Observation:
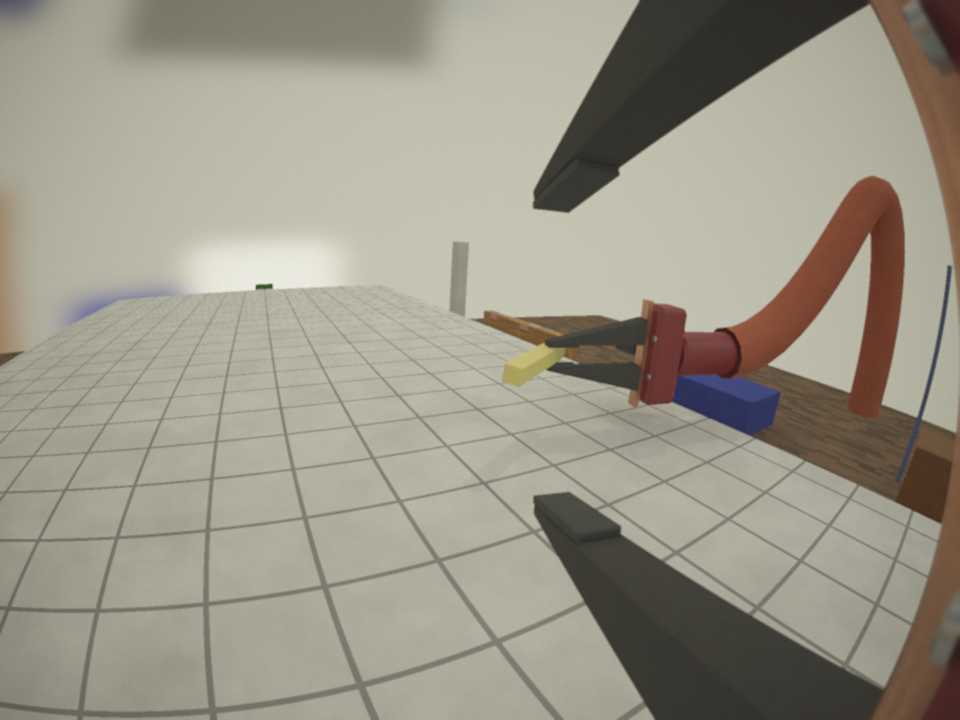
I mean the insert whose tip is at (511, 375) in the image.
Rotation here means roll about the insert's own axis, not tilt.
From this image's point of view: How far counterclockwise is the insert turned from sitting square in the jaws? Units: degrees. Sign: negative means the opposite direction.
-7
